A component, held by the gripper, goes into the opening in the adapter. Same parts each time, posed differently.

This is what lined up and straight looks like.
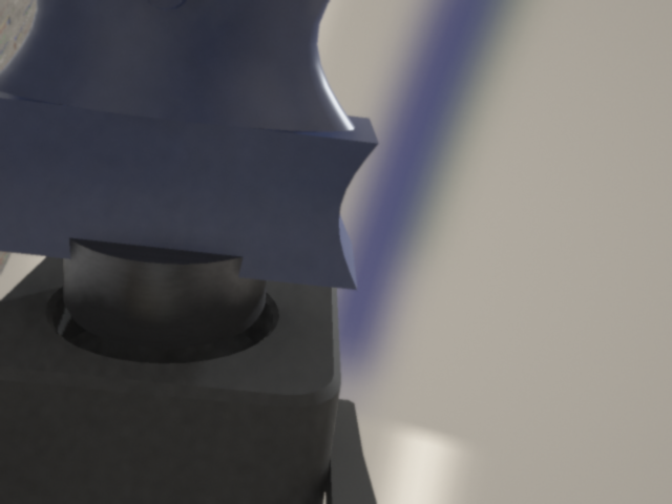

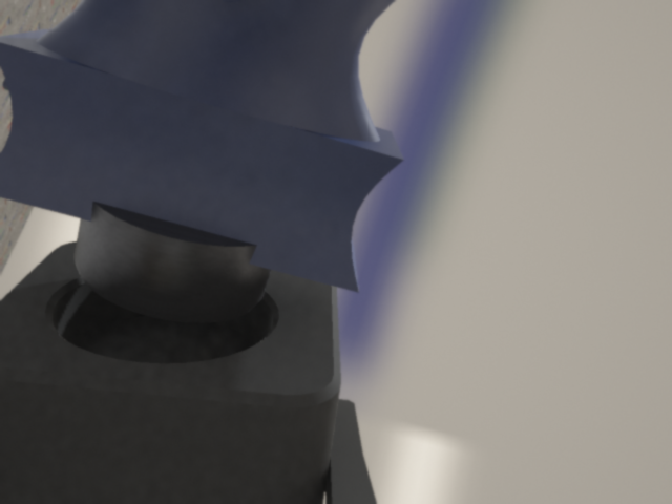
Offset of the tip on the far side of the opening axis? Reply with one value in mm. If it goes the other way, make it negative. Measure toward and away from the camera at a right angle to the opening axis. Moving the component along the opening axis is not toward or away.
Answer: +5
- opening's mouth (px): (167, 306)

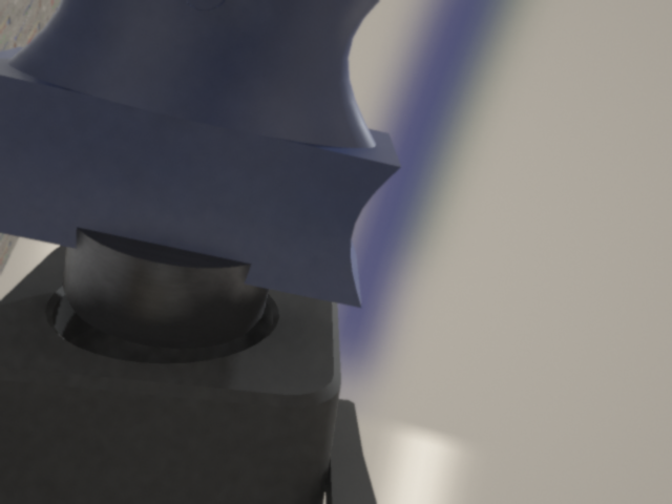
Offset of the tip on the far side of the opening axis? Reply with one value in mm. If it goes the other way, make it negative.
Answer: -1
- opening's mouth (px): (167, 306)

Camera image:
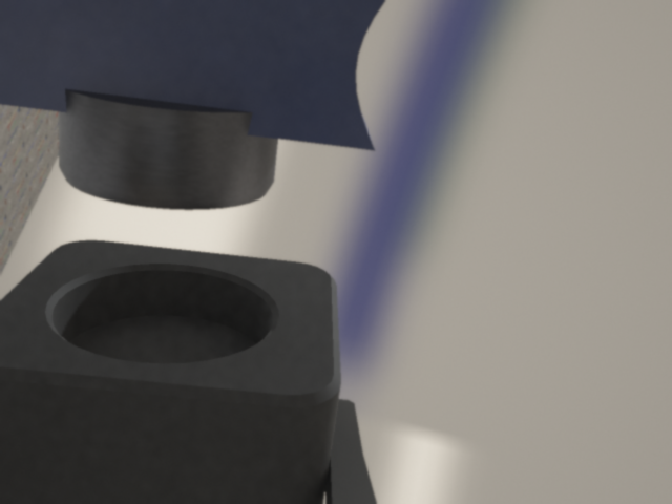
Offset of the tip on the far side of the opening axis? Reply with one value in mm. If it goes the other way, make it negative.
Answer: 0
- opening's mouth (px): (167, 306)
